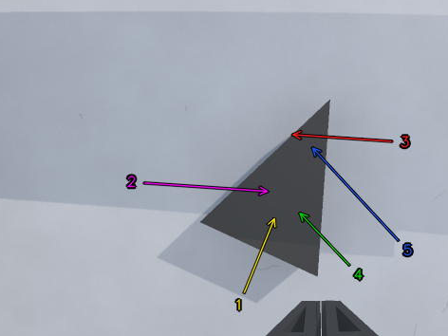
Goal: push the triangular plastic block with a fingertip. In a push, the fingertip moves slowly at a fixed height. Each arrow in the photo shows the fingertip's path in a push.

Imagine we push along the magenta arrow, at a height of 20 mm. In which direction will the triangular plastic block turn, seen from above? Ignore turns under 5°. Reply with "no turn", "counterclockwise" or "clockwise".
counterclockwise
